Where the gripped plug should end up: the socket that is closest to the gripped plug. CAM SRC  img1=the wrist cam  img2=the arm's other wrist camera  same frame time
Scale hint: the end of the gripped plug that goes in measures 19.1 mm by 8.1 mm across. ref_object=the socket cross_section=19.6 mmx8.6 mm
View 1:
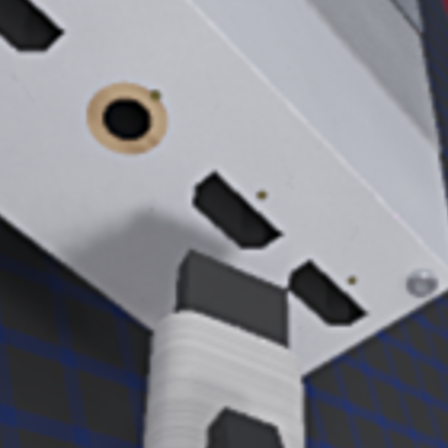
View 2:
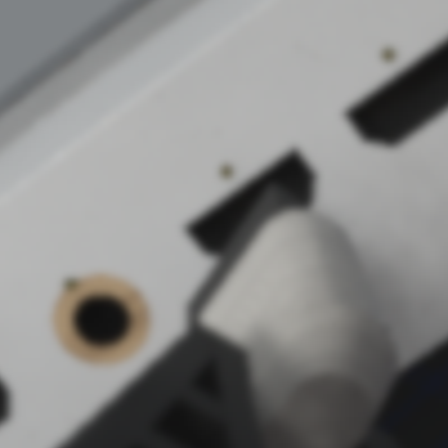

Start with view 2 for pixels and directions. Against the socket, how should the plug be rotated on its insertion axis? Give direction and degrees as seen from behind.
Clockwise 20°
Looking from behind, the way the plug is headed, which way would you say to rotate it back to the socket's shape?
Clockwise.
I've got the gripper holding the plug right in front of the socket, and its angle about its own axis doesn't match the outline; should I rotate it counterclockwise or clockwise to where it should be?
Rotate it 20° clockwise.
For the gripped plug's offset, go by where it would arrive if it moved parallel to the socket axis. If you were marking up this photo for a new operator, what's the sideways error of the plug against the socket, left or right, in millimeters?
Left, 1 mm
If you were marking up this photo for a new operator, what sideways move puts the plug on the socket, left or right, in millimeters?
Right, 1 mm
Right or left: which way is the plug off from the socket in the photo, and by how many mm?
Left, 1 mm
